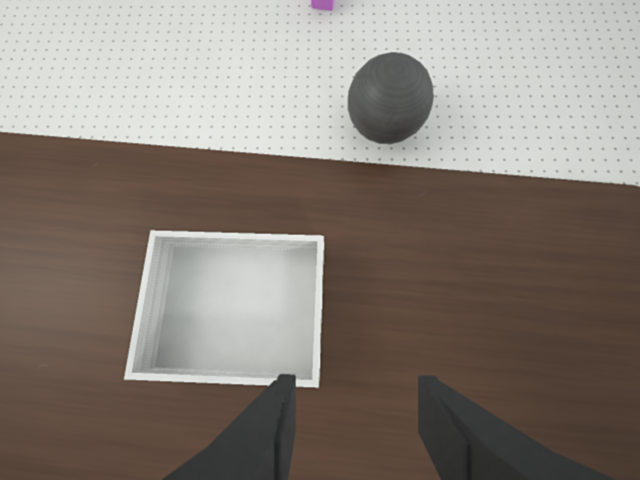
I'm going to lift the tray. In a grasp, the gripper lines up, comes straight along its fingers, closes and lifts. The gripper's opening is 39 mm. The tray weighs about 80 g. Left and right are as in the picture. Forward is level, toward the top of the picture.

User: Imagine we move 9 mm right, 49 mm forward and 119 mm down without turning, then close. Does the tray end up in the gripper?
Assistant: No
